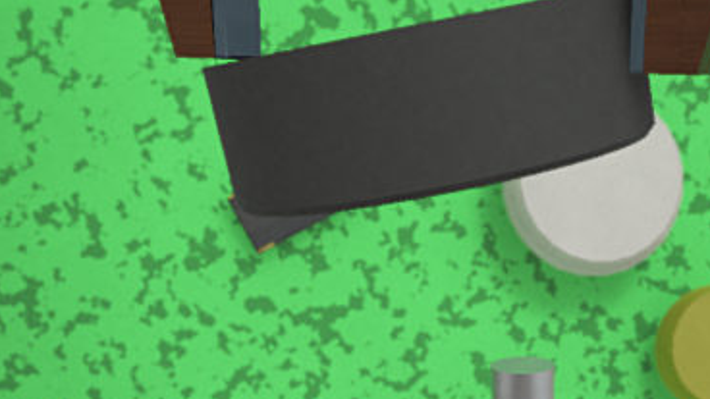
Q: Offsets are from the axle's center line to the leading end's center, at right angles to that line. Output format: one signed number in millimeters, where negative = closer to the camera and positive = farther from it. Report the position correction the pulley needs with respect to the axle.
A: -15

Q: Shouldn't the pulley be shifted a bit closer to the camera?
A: Yes

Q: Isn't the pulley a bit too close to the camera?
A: No

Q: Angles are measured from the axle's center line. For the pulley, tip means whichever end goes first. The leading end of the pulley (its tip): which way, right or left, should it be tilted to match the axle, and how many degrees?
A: Left, 10°

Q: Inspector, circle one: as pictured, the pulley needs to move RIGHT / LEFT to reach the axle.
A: Right

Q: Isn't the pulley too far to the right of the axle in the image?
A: No

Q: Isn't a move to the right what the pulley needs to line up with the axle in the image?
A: Yes
